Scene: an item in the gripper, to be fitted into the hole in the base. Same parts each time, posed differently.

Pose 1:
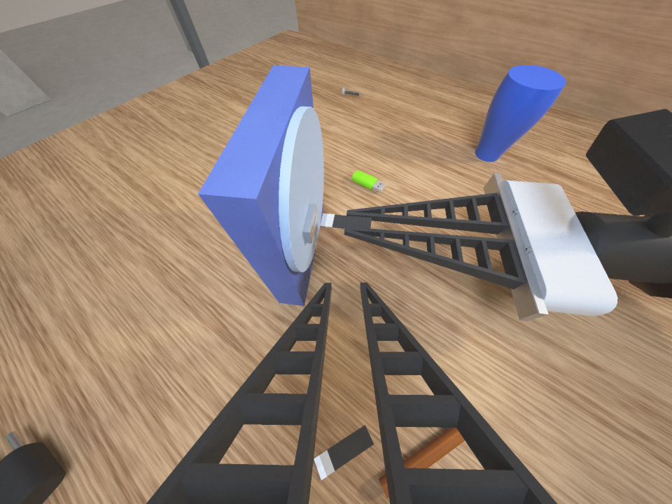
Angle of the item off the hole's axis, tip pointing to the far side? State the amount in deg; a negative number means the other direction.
5.2
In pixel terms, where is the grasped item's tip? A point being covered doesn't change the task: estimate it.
(321, 219)
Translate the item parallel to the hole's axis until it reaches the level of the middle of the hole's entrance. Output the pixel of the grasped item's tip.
(321, 219)

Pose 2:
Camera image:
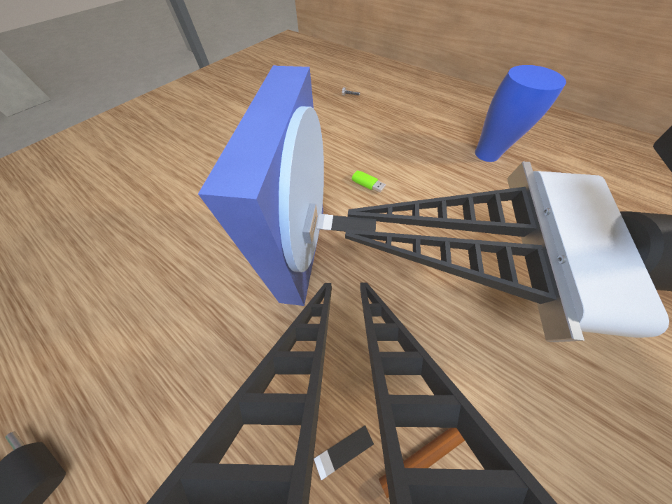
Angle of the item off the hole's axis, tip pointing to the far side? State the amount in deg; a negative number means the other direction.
0.0
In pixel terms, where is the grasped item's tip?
(318, 221)
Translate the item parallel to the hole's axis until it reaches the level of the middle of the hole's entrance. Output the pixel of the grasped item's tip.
(315, 221)

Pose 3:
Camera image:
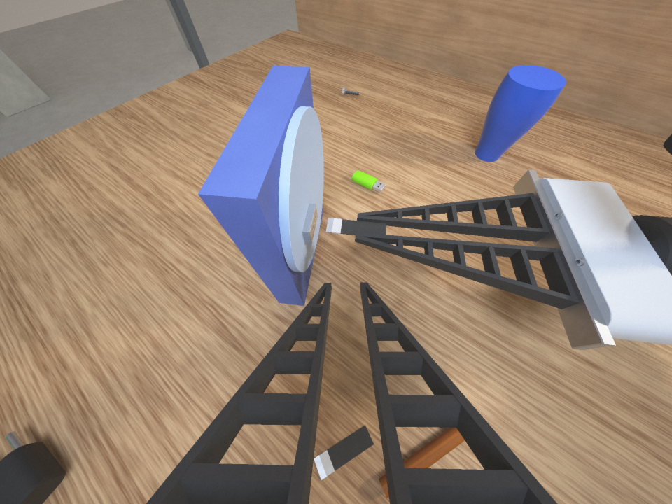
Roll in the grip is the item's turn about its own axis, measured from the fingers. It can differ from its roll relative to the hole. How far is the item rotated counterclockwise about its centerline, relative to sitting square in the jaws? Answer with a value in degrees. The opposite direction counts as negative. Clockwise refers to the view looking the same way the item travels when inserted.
0.0
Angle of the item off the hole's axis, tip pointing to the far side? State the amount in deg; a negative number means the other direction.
0.0
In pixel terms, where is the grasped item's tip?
(327, 225)
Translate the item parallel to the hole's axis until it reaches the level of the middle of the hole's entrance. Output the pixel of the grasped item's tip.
(314, 223)

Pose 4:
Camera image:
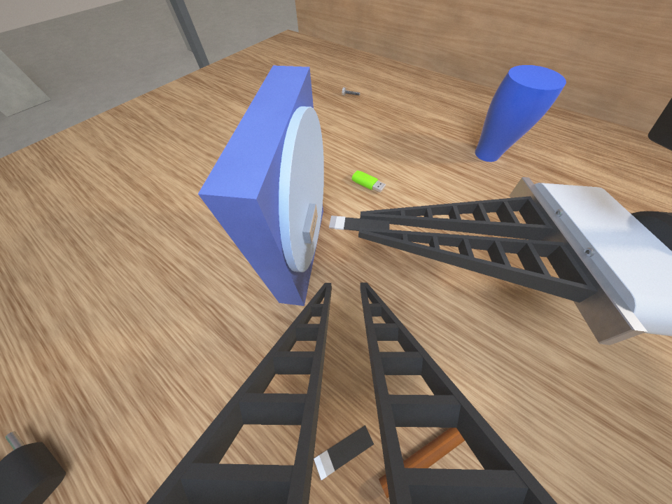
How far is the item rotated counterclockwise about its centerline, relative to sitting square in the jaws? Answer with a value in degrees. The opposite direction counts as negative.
0.0
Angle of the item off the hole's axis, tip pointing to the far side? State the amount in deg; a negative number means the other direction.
0.0
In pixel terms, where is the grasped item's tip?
(330, 221)
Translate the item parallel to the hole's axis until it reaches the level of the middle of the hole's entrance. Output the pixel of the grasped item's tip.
(314, 220)

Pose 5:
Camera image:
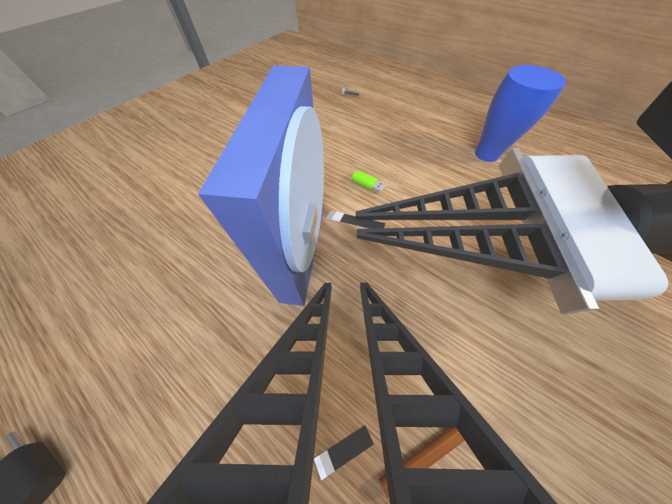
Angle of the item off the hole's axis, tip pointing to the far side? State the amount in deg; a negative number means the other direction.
5.8
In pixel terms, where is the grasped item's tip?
(328, 214)
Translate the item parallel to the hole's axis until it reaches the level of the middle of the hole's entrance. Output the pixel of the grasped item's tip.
(316, 213)

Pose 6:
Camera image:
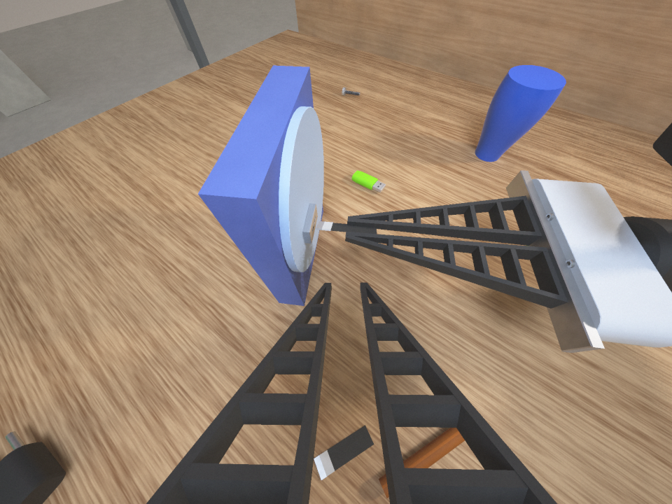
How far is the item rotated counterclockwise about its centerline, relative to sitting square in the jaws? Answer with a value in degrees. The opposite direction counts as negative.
-29.1
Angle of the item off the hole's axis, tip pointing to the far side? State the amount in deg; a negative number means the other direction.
0.0
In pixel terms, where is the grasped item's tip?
(317, 225)
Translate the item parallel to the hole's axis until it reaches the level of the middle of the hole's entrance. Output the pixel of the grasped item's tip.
(313, 224)

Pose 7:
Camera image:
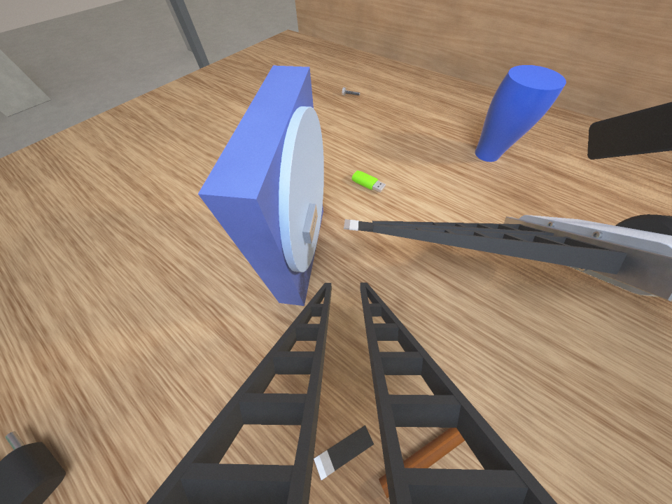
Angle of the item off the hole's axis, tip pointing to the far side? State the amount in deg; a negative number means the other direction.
-1.8
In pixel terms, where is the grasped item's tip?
(344, 223)
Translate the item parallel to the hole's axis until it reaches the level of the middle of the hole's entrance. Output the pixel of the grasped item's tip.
(315, 221)

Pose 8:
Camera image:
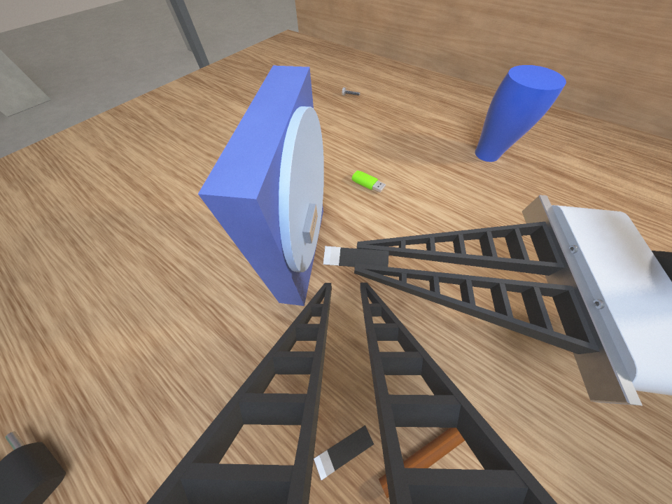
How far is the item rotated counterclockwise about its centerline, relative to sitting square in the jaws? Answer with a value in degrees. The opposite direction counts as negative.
15.9
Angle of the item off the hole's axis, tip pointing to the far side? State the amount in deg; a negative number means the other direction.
2.1
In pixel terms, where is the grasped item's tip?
(324, 255)
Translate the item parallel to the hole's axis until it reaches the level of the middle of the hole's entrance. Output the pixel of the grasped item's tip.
(307, 253)
